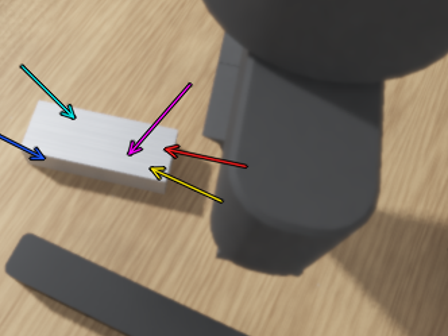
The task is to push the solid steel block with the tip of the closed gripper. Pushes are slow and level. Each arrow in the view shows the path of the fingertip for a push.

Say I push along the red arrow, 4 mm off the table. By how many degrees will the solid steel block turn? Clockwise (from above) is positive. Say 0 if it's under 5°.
0
